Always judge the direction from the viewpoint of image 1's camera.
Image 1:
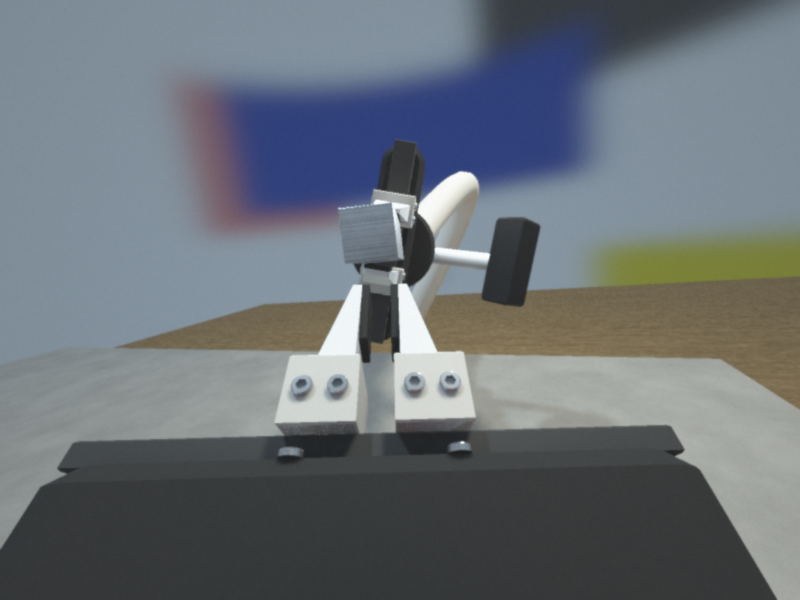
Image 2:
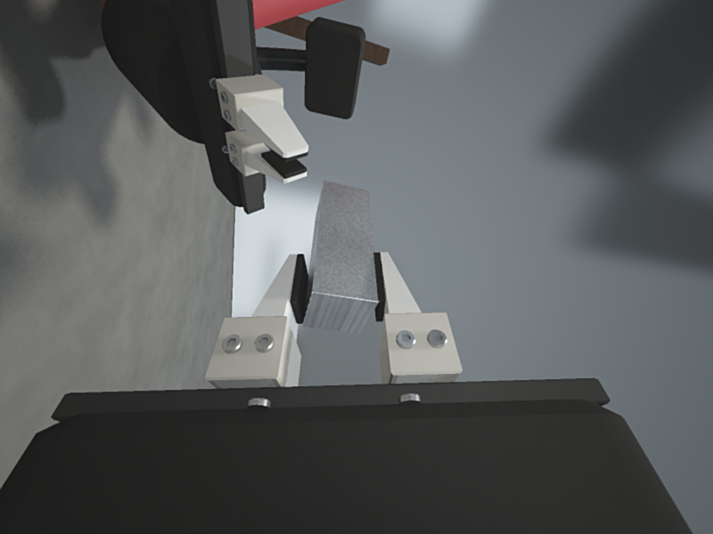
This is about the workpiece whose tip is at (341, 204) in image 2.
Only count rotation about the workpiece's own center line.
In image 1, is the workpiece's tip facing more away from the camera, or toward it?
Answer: toward

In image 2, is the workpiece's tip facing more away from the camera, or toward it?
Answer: away

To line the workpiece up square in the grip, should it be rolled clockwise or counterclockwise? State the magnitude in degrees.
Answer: 16° clockwise
